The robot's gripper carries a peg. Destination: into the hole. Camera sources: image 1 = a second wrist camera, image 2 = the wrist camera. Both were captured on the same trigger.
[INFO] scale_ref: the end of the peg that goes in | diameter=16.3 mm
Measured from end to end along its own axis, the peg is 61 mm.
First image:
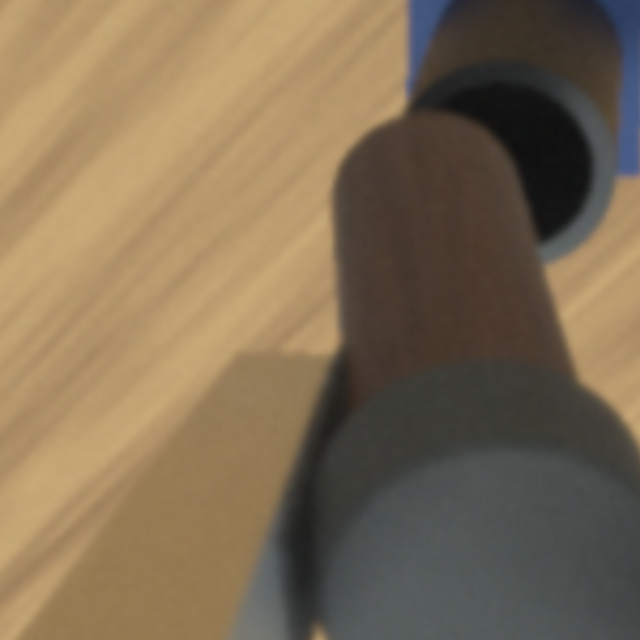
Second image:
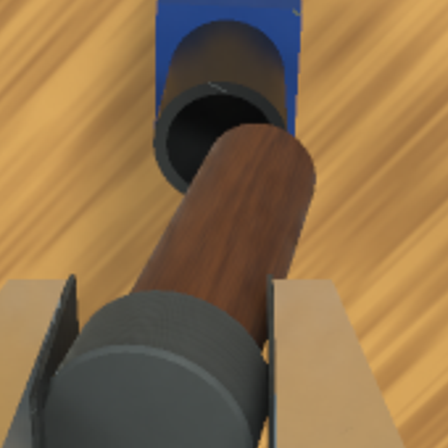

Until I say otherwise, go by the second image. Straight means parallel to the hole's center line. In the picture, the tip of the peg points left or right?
right
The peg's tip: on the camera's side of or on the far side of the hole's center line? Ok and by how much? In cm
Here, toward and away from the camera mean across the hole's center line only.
0.04 cm to the far side
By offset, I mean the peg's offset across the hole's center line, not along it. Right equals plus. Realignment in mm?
-6.1 mm
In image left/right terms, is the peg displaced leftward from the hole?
No
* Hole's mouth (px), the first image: [503, 168]
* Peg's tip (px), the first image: [425, 200]
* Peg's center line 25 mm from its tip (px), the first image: [448, 329]
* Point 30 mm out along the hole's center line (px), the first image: [473, 313]
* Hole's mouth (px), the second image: [220, 145]
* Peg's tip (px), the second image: [260, 175]
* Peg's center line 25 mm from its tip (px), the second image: [223, 259]
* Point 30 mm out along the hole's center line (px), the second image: [212, 239]
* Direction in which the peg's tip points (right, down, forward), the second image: [0.18, -0.35, 0.92]
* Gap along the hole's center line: 0.94 cm
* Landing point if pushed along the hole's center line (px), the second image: [260, 149]
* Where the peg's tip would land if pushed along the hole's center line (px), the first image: [436, 161]
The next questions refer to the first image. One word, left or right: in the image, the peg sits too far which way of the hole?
left
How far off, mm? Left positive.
6.0 mm
